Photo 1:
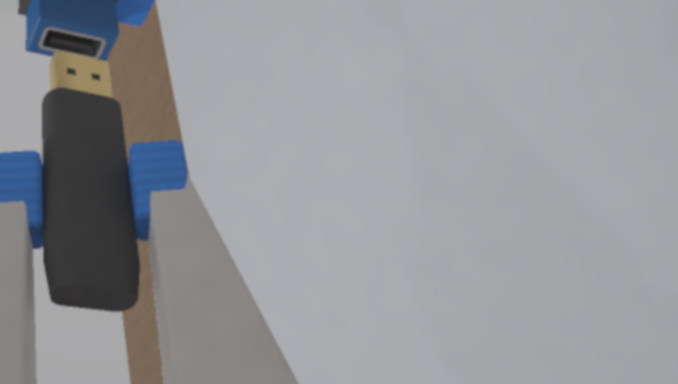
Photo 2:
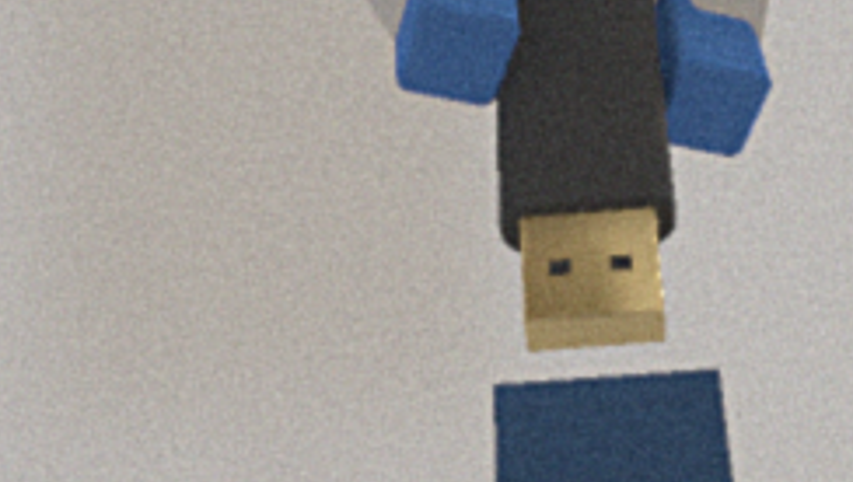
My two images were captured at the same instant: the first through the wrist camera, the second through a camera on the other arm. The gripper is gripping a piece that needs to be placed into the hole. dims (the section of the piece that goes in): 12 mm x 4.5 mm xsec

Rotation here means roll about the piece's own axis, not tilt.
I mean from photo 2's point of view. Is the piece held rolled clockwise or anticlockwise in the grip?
Anticlockwise
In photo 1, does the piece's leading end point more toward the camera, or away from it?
Away
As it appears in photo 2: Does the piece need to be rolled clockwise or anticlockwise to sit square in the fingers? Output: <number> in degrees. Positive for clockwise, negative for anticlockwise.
22
